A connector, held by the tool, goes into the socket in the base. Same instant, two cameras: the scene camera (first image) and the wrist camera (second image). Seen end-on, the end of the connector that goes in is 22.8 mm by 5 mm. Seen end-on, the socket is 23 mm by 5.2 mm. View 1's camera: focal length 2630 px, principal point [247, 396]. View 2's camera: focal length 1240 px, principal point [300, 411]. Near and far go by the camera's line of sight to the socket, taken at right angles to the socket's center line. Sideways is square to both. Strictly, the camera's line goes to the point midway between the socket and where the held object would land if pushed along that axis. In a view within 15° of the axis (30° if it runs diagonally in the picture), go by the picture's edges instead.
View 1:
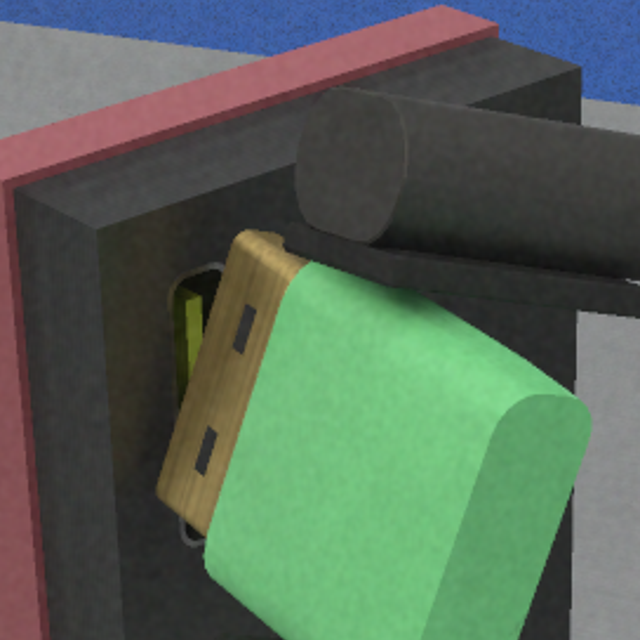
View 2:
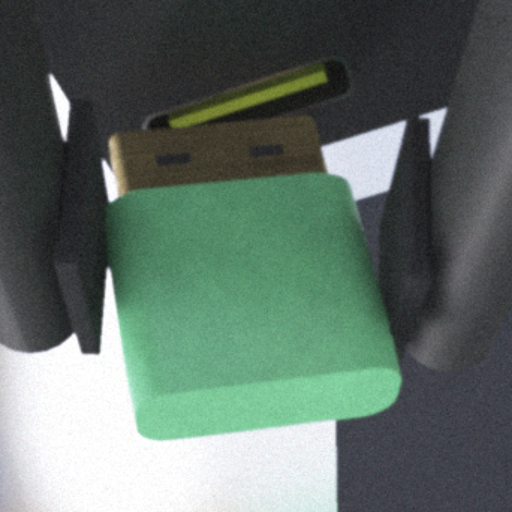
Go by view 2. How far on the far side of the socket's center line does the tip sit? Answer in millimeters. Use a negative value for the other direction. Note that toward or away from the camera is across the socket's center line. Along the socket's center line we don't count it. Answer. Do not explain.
+2

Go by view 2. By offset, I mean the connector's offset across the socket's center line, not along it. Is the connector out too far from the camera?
Yes

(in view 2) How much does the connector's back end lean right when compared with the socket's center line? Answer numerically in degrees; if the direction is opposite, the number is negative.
+4.1

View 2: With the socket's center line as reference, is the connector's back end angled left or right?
Right

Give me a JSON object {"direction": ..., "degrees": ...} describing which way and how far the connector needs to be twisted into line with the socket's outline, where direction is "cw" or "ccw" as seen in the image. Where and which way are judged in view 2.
{"direction": "ccw", "degrees": 21.0}

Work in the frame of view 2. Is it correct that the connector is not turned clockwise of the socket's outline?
No

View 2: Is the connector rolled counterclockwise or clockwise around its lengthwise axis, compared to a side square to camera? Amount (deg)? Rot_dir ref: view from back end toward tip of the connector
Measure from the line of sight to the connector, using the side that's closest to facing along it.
Clockwise, 9.2°

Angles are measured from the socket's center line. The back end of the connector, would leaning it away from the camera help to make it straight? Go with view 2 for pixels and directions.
No
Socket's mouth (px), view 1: [204, 407]
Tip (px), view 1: [217, 367]
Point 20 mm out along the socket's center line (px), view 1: [371, 497]
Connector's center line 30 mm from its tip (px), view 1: [450, 539]
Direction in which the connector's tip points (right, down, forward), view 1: [-0.54, -0.40, 0.74]
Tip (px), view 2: [213, 138]
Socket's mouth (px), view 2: [248, 106]
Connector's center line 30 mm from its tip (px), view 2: [260, 363]
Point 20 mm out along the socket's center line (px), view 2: [266, 239]
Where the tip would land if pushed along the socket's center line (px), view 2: [211, 122]
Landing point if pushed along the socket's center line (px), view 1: [196, 357]

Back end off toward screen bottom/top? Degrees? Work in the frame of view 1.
Toward screen bottom, 5.8°

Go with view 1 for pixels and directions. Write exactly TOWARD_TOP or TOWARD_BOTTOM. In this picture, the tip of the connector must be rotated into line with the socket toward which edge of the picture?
TOWARD_BOTTOM

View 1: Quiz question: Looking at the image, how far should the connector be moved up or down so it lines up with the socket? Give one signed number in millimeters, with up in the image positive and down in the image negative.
-3 mm

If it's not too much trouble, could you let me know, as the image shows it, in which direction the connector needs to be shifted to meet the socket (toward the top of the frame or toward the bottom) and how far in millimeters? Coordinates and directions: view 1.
Toward the bottom of the frame, 3 mm
